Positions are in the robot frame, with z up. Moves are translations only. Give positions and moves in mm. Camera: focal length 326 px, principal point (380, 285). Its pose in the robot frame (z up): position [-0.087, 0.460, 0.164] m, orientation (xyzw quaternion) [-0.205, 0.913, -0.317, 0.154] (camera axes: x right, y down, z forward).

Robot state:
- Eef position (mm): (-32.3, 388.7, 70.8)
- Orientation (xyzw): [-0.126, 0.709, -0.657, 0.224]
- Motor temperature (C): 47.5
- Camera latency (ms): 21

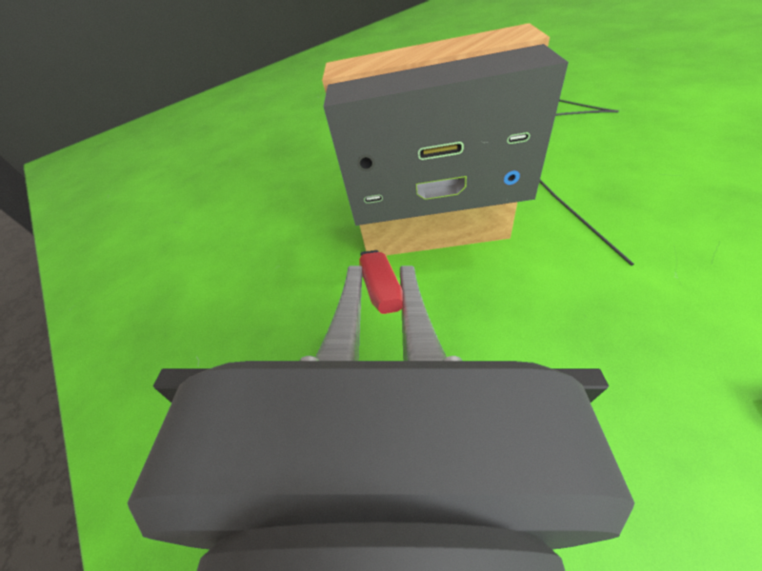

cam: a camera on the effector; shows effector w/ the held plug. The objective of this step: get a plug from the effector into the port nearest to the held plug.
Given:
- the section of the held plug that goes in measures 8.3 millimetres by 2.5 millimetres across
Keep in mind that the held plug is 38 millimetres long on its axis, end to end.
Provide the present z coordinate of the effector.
70.8 mm

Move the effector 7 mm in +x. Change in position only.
(7.0, 0.0, 0.0)

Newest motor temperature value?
47.5 C
